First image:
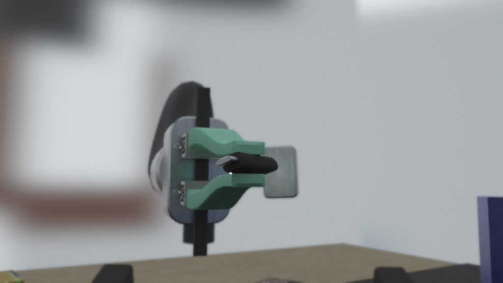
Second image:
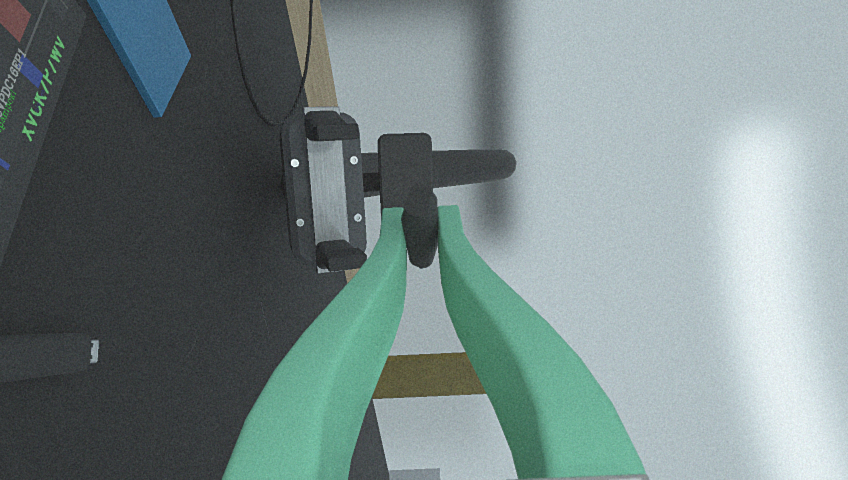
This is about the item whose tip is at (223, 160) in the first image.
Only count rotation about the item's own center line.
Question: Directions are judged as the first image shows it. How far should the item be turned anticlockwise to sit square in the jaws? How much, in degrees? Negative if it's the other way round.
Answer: -19
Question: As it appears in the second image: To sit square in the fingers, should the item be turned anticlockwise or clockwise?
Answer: anticlockwise
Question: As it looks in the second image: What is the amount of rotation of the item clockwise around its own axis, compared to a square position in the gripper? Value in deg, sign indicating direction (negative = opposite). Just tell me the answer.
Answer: 19
